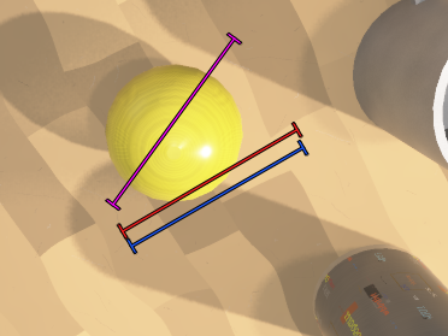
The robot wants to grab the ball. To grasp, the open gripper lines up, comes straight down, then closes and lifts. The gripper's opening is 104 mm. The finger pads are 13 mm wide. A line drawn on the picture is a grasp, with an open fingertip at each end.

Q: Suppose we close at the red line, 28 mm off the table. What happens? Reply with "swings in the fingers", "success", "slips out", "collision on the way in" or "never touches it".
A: slips out
